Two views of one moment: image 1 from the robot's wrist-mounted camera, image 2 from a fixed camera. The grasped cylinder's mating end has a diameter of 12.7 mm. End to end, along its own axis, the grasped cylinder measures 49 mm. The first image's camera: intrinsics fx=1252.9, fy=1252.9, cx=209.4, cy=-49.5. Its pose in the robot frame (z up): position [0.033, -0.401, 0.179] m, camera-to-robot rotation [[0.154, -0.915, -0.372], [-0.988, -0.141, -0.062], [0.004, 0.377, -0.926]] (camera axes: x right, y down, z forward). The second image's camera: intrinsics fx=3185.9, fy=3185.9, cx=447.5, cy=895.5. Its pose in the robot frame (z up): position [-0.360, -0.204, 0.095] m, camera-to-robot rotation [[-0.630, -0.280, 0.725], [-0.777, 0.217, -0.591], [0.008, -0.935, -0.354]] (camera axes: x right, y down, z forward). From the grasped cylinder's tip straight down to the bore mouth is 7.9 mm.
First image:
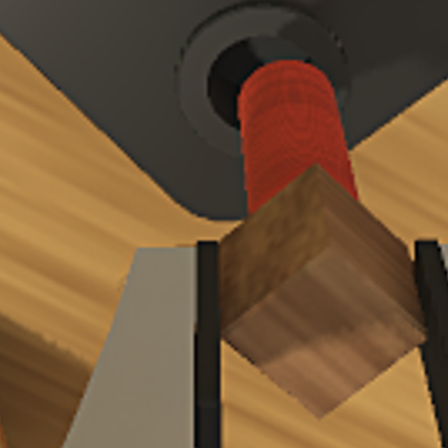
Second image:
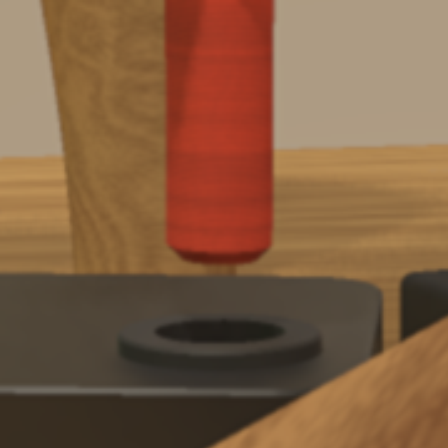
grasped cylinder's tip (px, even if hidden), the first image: [285, 96]
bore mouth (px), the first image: [262, 85]
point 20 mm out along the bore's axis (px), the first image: [269, 161]
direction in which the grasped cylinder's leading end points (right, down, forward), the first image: [-0.02, -0.38, 0.92]
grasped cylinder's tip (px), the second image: [219, 259]
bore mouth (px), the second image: [219, 331]
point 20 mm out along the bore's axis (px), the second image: [216, 160]
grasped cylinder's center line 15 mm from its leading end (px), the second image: [219, 131]
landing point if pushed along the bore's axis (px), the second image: [220, 325]
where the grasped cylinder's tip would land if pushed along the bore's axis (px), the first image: [282, 68]

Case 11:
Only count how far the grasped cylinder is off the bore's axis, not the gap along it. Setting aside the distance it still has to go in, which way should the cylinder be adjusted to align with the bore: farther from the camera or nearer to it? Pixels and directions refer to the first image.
Farther

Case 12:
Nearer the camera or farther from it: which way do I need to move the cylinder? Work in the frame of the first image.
Farther from it.

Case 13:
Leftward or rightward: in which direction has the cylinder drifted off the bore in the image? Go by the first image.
Rightward

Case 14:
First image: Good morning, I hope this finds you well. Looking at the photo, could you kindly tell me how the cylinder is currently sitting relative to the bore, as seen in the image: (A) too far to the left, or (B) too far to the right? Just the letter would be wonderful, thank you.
B

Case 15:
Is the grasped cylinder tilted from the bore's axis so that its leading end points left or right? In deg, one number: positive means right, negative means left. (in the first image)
-1
